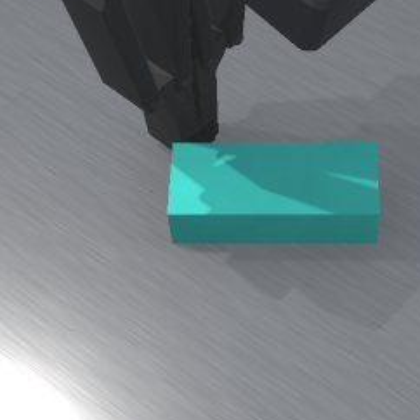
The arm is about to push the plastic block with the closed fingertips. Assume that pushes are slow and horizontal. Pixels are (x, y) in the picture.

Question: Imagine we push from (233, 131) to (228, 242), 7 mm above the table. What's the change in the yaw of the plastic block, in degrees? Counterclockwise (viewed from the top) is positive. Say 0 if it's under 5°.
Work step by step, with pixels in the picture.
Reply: In the picture, it goes mostly down.
The center of mass is at (274, 193).
The push's line passes left of the center of mass.
Pushing down, left of the center of mass, turns it counterclockwise.
Answer: 60
